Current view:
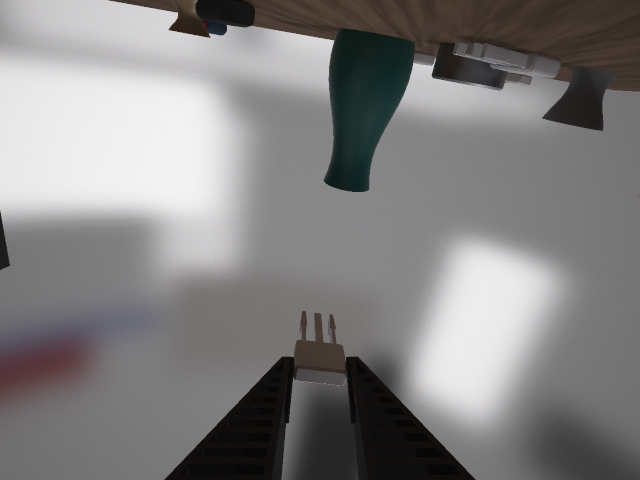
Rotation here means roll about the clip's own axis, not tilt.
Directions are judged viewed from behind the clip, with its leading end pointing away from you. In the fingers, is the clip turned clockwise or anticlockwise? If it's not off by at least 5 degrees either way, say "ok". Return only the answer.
Clockwise
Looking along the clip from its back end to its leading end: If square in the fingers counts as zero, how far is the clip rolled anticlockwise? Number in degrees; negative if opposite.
-10
